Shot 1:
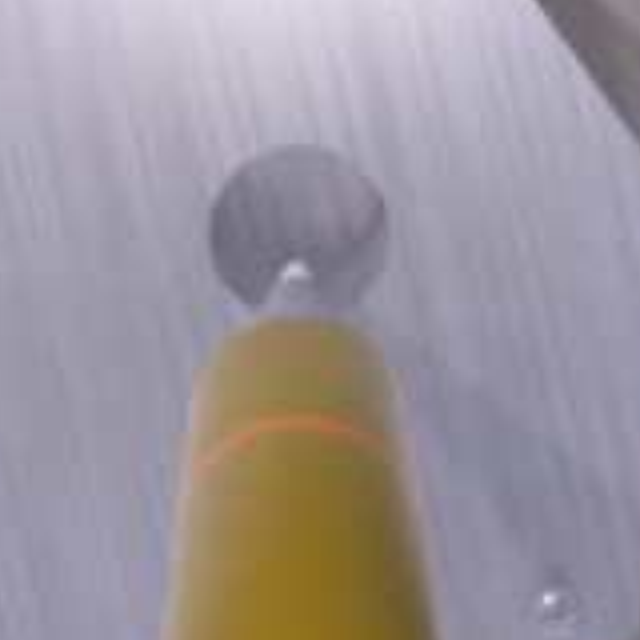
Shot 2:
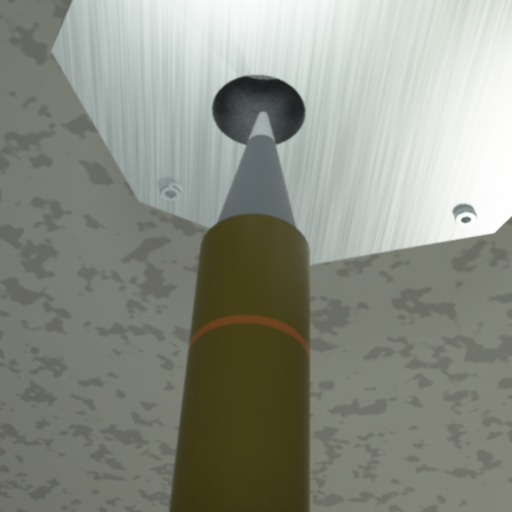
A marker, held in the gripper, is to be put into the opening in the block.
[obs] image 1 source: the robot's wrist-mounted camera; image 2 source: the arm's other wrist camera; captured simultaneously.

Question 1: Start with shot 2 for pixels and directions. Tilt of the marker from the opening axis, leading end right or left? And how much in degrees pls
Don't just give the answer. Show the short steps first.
Leading end at (263, 115)
50 mm back along its center line: (250, 327)
If it were straight, that would be at (245, 337)
The difference has a component of 4.3 px right
At about 6.95 px/mm, that's 4.3 / 6.95 = 0.6 mm
Its rear end leans asin(0.6 / 50) = 1° that way, so its leading end points left
Answer: Left, 1°
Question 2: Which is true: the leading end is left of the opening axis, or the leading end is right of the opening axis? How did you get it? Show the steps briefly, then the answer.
Leading end at (263, 115), opening at (258, 111)
Gap along the axis ≈ 3.7 mm
Pushed straight in, it lands at (264, 102)
Its miss has a component of 4.9 px right
Scale that way ≈ 5.4 px/mm
Offset = 4.9 / 5.4 = 0.9 mm
Answer: Right
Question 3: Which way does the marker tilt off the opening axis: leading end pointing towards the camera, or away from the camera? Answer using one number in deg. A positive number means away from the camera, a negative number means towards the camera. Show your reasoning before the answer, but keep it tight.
Leading end at (263, 115)
50 mm back along its center line: (250, 327)
If it were straight, that would be at (245, 337)
The difference has a component of 9.7 px towards the camera
At about 4.25 px/mm, that's 9.7 / 4.25 = 2.3 mm
Its rear end leans asin(2.3 / 50) = 3° that way, so its leading end points away from the camera
Answer: 3
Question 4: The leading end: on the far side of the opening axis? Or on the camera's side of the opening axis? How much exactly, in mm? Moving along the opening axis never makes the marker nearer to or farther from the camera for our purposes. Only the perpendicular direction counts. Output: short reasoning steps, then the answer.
Shot 2: leading end at (263, 115), opening at (258, 111)
Shot 1: leading end at (296, 270), opening at (299, 233)
Let g be the gap along the axis, d the offset away from shot 2's camera, and s the offset to the right in shot 2
s ≈ 0.9 mm
In shot 2 it looks 0.6 mm out along the axis: 0.64 g + 0.77 d = 0.6
In shot 1 it looks 3.3 mm out along the axis: 0.26 g - 0.94 d + 0.2 s = 3.3
Solving: g = 3.7 mm, d = -2.3 mm
Answer: Camera's side, 2.3 mm
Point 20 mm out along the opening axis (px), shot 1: (301, 296)
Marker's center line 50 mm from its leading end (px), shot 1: (299, 504)
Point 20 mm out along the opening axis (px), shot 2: (252, 186)
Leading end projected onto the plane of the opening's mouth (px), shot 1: (296, 259)
